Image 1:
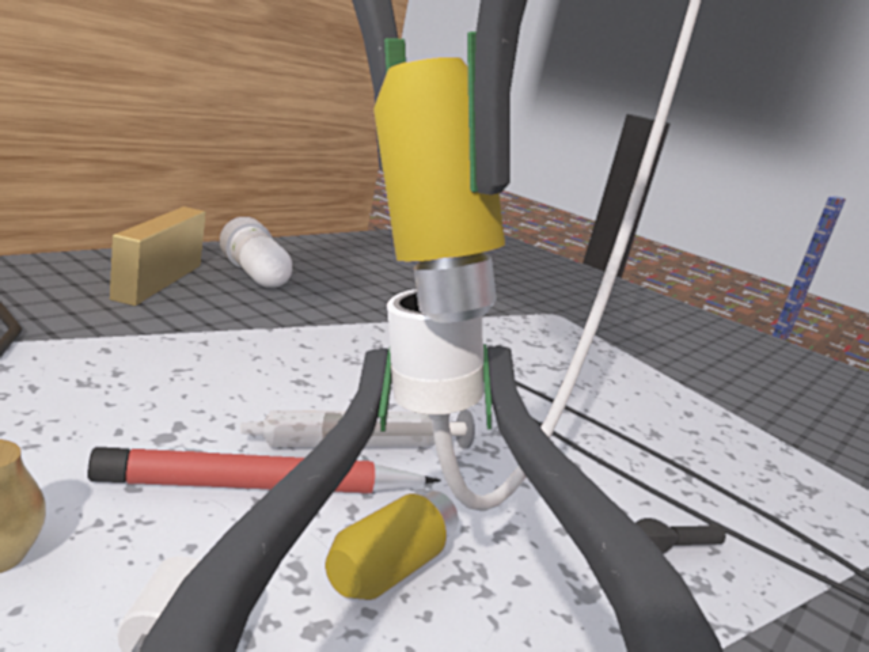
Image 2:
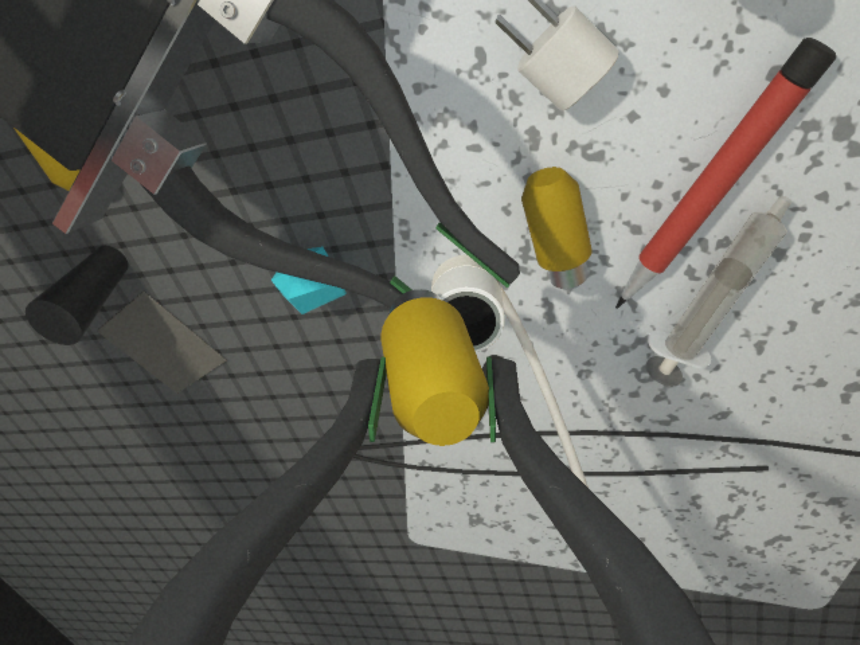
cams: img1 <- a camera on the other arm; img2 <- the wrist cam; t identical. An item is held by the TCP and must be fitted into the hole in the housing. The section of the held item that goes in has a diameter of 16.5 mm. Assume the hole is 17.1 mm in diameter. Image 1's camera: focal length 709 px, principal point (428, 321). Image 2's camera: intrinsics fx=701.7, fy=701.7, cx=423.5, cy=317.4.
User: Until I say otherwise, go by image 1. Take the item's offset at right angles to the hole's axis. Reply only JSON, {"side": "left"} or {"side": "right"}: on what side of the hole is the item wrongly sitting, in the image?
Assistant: {"side": "right"}
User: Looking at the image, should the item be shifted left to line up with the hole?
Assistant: Yes
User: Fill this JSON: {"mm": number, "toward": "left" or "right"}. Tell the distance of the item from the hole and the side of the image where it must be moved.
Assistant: {"mm": 5.4, "toward": "left"}
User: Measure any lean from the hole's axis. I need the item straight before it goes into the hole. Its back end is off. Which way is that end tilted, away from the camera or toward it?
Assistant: Away from the camera.
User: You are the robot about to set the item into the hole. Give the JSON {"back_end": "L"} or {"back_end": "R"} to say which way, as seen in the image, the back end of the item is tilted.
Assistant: {"back_end": "L"}
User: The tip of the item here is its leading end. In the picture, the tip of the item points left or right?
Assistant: right
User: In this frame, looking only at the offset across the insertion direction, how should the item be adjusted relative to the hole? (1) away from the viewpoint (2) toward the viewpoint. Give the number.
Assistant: 1
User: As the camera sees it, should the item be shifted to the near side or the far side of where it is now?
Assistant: the far side
